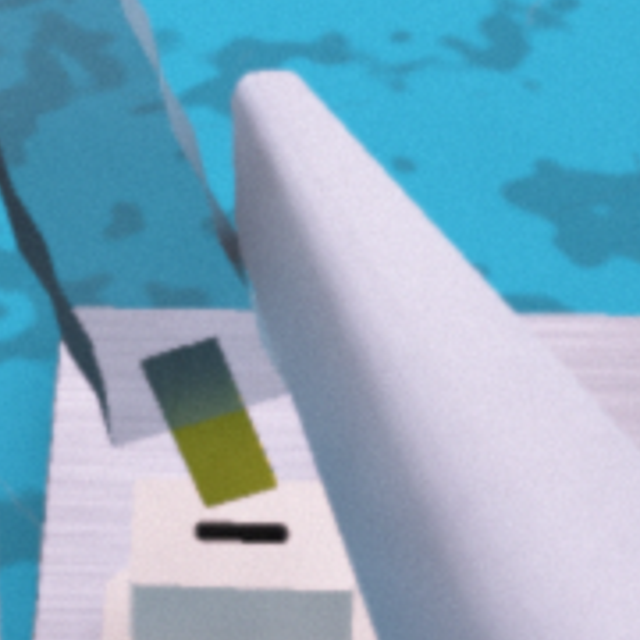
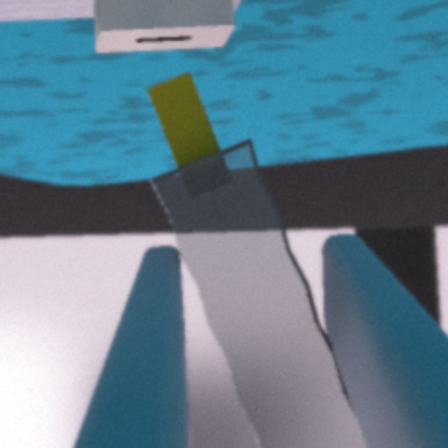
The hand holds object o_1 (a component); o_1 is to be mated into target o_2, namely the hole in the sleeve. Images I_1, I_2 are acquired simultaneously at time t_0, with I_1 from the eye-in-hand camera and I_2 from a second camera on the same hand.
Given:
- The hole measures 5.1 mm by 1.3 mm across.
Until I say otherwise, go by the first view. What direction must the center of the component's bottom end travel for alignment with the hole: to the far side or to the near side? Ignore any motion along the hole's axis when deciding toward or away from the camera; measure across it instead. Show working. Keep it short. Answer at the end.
The first view: leading end at [241, 494], hole at [241, 532]
The second view: leading end at [168, 80], hole at [163, 39]
Let g be the gap along the axis, d the offset away from the first view's camera, and s the offset to the right in the first view
s ≈ 0.0 mm
In the first view it looks 2.2 mm out along the axis: 0.72 g + 0.69 d = 2.2
In the second view it looks 4.0 mm out along the axis: 0.98 g + 0.22 d - 0.03 s = 4.0
Solving: g = 4.4 mm, d = -1.4 mm
Answer: Far side
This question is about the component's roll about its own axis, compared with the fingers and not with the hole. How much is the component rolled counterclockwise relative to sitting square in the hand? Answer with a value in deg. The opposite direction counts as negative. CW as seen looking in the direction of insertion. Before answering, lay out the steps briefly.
Across its leading end, its midline runs from [204, 505] to [278, 484]
Square in the fingers, that would run from [204, 505] to [278, 483]
So it's rolled about 0°
Answer: 0
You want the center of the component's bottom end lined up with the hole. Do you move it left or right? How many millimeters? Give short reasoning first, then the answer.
Leading end at [241, 494], hole at [241, 532]
Gap along the axis ≈ 4.4 mm
Pushed straight in, it lands at [240, 548]
Its miss has a component of 0.8 px left
Scale that way ≈ 16.93 px/mm
Offset = 0.8 / 16.93 = 0.0 mm
Answer: 0.0 mm
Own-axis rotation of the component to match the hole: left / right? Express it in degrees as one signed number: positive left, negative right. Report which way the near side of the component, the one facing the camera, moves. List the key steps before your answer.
Across its leading end, its midline runs from [204, 505] to [278, 484]
Matched to the hole, that would run from [204, 502] to [278, 487]
So it's rolled about 7° right
Answer: 7
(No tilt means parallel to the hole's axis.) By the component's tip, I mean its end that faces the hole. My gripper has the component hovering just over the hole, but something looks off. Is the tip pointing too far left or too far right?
Too far right.
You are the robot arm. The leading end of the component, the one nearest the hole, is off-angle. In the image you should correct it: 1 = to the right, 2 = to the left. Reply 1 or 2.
2
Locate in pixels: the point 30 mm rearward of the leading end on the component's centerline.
[65, 94]
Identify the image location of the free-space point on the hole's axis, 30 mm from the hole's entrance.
[249, 120]
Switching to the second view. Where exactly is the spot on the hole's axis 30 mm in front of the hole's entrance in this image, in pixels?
[181, 341]
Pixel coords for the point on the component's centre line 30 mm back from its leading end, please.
[281, 365]
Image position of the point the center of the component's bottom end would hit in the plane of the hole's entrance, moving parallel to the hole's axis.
[165, 35]
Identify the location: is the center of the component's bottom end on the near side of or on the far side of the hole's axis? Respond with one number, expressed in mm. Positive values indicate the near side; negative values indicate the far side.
1.4
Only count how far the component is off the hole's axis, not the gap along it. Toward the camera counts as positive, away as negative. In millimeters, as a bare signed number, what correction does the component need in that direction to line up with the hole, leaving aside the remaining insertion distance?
-1.4
